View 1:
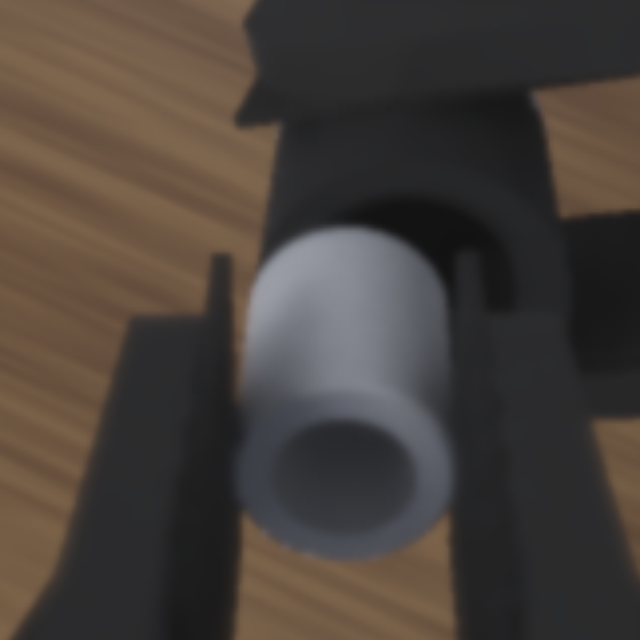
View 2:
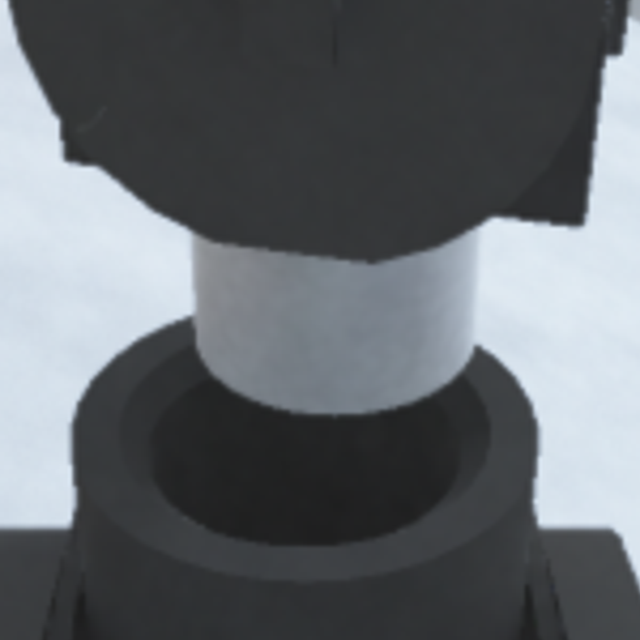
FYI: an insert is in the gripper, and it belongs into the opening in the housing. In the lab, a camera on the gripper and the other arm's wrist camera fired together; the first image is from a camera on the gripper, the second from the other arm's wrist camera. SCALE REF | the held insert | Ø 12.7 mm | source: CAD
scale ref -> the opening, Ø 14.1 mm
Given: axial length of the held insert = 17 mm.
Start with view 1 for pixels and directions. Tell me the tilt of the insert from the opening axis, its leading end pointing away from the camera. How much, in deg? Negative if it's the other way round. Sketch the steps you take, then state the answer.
If it were straight, the insert would be seen about 31° from end-on
It's seen about 32° from end-on
Its back end leans 32 - 31 = 1° away from the camera, so its leading end points towards the camera
Answer: -1

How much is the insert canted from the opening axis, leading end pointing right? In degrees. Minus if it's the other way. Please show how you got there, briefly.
Leading end at (347, 314)
10 mm back along its center line: (345, 402)
If it were straight, that would be at (343, 401)
The difference has a component of 3.0 px right
At about 16.8 px/mm, that's 3.0 / 16.8 = 0.2 mm
Its back end leans asin(0.2 / 10) = 1° that way, so its leading end points left
Answer: -1

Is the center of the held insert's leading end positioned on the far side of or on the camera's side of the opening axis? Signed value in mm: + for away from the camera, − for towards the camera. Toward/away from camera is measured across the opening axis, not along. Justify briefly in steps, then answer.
View 1: leading end at (347, 314), opening at (412, 302)
View 2: leading end at (335, 329), opening at (304, 425)
Let g be the gap along the axis, d the offset away from view 1's camera, and s the offset to the right in view 1
s ≈ -4.1 mm
In view 1 it looks 0.8 mm out along the axis: 0.51 g + 0.86 d + 0.03 s = 0.8
In view 2 it looks 4.4 mm out along the axis: 0.8 g + 0.14 d - 0.58 s = 4.4
Solving: g = 2.6 mm, d = -0.5 mm
Answer: -0.5

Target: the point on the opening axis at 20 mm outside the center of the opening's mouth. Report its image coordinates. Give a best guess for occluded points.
(412, 484)

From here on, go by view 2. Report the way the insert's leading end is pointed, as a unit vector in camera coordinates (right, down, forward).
[0.02, 0.77, 0.64]

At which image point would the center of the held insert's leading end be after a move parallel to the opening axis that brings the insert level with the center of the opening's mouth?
(335, 374)

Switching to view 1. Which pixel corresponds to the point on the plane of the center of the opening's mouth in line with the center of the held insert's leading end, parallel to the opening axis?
(349, 295)
